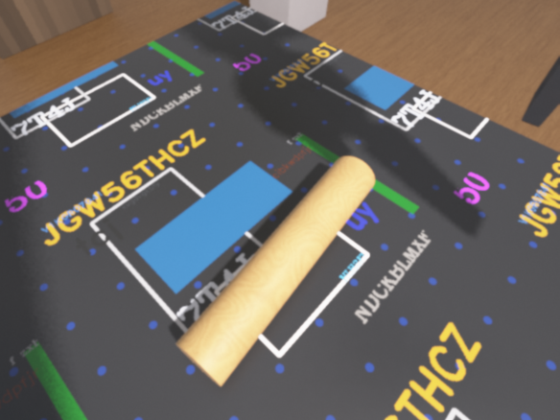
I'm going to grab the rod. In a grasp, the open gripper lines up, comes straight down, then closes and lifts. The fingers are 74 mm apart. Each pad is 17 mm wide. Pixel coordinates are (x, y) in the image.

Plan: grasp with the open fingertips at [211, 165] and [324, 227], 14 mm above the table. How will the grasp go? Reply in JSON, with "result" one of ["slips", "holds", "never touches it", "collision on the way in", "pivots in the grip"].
{"result": "collision on the way in"}
